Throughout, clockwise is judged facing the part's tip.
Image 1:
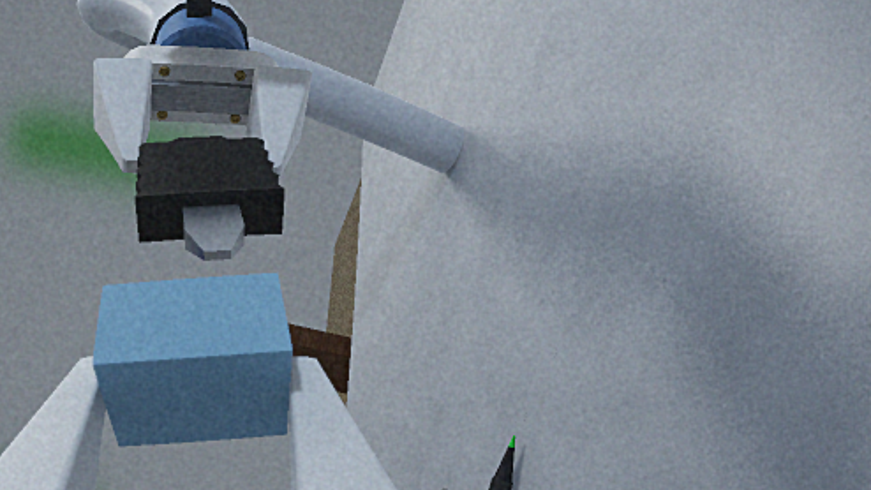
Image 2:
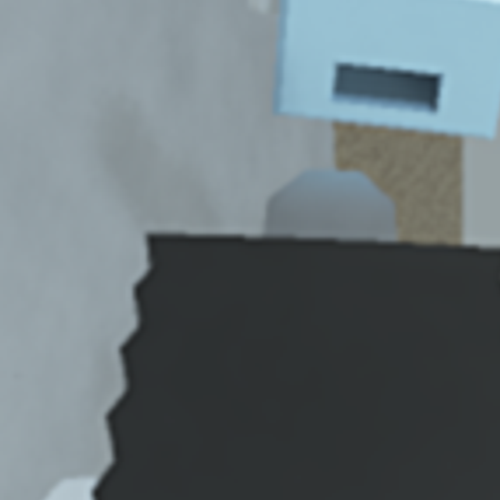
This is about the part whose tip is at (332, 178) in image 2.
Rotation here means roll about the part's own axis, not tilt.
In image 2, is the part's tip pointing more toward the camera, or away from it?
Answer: away
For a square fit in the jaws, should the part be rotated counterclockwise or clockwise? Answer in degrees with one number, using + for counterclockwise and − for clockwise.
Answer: -5
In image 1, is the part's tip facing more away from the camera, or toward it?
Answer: toward
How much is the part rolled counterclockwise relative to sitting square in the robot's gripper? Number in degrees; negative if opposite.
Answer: 5
